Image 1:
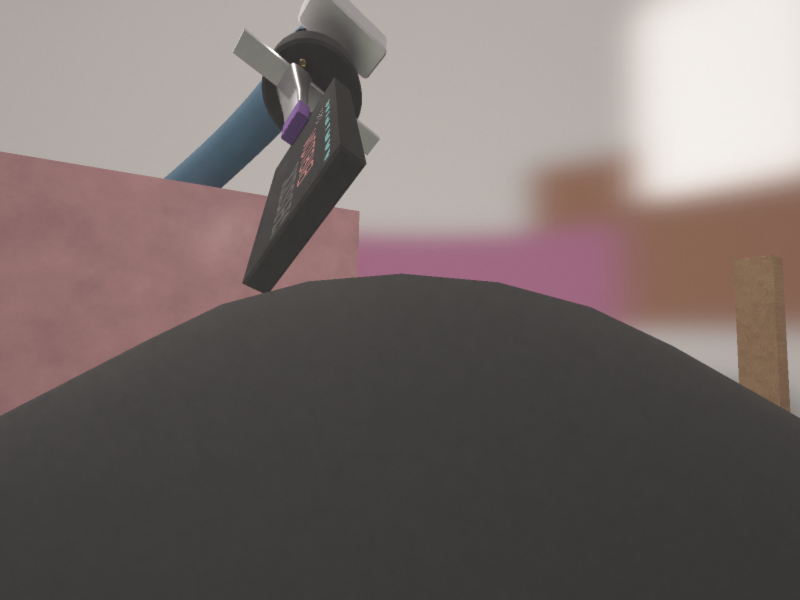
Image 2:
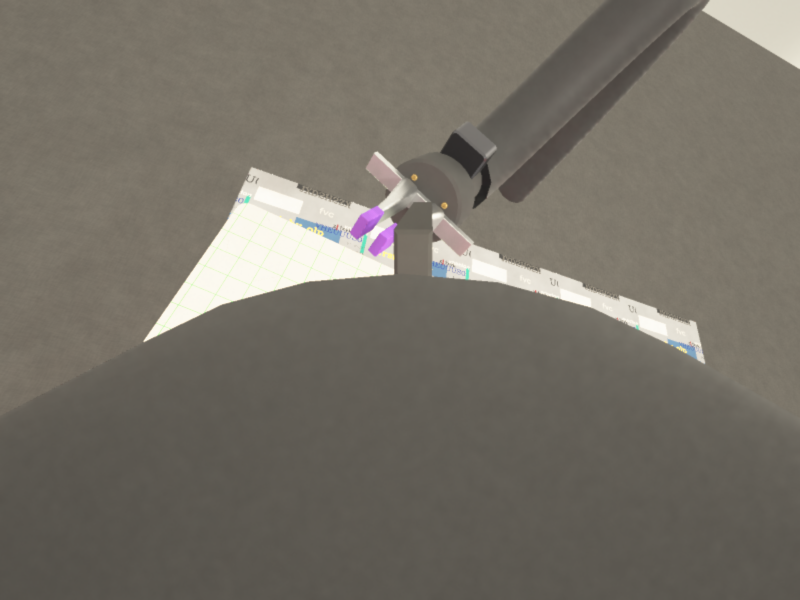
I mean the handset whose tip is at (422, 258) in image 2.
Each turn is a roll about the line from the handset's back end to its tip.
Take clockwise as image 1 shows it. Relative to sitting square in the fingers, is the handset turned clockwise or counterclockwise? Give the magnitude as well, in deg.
0°
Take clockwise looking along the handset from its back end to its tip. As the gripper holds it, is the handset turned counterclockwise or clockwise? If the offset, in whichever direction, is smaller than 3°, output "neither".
neither
